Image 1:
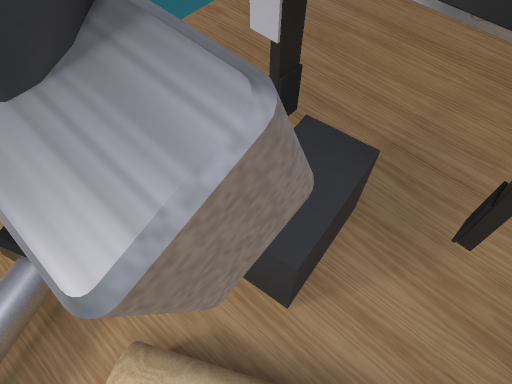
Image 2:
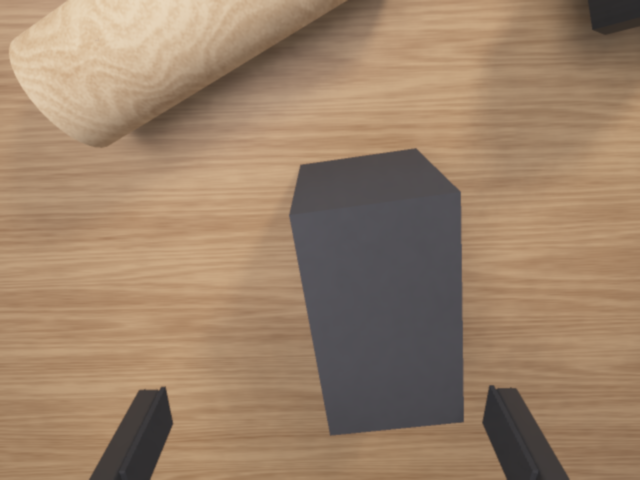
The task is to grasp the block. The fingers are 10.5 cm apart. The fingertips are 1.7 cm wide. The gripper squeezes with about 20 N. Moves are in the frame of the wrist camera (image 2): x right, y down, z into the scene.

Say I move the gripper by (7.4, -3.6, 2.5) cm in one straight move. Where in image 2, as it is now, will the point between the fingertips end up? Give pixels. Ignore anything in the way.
(513, 288)

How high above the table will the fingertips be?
2.7 cm

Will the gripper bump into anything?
Yes.
